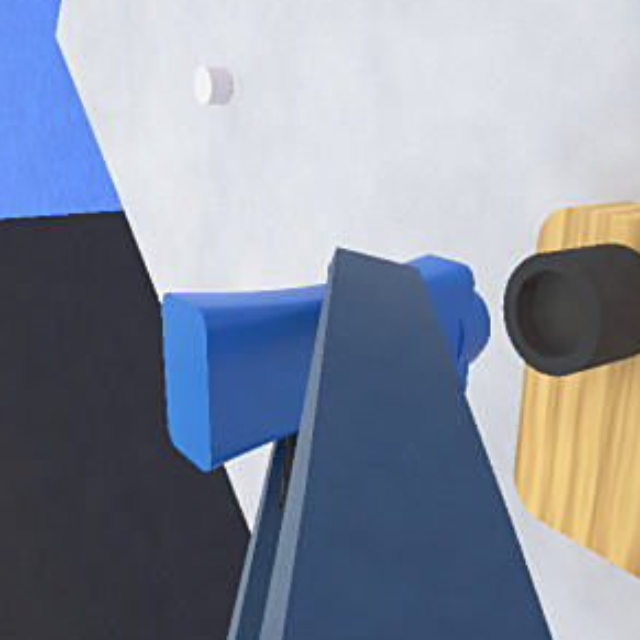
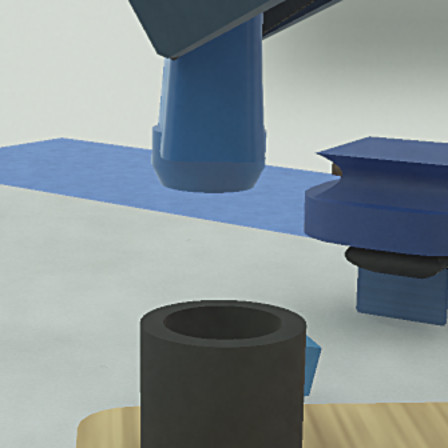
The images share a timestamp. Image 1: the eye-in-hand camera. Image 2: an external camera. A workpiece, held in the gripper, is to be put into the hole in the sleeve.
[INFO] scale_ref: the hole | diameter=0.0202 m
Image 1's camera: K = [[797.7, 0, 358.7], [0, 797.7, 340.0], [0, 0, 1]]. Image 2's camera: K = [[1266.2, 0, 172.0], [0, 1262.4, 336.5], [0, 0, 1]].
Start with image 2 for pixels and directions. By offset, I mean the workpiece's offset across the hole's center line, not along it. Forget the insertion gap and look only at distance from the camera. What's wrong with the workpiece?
Too far from the camera.
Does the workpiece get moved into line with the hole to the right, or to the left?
right
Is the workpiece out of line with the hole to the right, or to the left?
left
